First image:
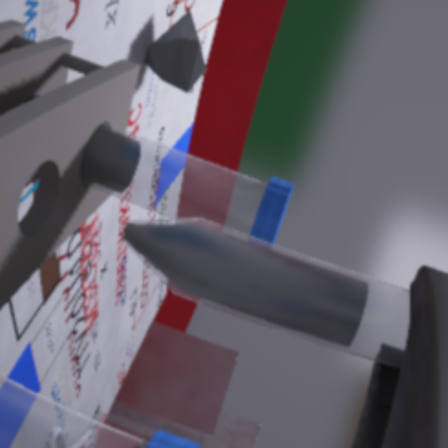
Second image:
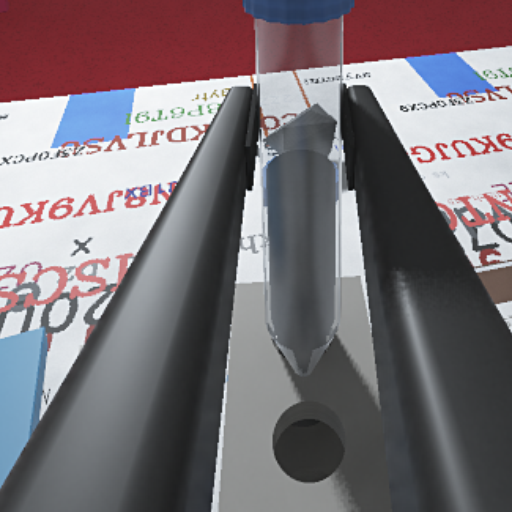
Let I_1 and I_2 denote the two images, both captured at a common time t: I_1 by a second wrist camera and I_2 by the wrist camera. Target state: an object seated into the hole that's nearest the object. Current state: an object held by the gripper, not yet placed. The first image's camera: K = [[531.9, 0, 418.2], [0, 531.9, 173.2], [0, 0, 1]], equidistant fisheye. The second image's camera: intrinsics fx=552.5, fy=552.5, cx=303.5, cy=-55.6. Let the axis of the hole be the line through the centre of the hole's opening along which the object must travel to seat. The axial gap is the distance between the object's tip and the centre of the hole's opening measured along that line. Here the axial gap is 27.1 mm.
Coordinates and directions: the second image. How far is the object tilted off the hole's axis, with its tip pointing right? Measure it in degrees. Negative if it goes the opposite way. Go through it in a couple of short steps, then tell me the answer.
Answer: Tip at (303, 367)
50 mm back along its center line: (301, 219)
If it were straight, that would be at (301, 218)
The difference has a component of 0.0 px right
At about 3.82 px/mm, that's 0.0 / 3.82 = 0.0 mm
Its rear end leans asin(0.0 / 50) = 0° that way
Answer: 0
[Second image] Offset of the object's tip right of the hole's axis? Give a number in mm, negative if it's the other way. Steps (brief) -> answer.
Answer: Tip at (303, 367), hole at (309, 439)
Gap along the axis ≈ 27.1 mm
Pushed straight in, it lands at (304, 438)
Its miss has a component of 4.4 px left
Scale that way ≈ 3.38 px/mm
Offset = 4.4 / 3.38 = 1.3 mm
Answer: -1.3
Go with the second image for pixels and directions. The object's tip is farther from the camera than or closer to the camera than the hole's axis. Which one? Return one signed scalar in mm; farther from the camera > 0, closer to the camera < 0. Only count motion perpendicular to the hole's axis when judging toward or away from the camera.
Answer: +0.2
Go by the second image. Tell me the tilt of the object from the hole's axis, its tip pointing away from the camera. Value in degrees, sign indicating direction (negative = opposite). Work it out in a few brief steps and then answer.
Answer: If it were straight, the object would be seen about 38° from end-on
It's seen about 38° from end-on
Its rear end leans 38 - 38 = 0°
Answer: 0
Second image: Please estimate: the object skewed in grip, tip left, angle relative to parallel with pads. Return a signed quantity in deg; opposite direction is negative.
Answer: 0
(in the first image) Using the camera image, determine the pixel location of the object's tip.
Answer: (124, 230)
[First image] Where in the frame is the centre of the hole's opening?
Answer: (39, 198)
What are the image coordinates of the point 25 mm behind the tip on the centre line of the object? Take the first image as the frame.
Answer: (210, 264)
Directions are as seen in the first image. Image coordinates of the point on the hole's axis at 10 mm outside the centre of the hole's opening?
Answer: (69, 211)
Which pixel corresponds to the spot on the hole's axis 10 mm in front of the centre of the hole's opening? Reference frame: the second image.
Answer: (308, 413)
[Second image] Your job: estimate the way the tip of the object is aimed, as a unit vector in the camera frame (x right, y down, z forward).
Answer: [0.01, 0.97, 0.25]
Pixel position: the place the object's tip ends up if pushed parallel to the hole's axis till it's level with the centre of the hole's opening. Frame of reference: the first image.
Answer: (40, 194)
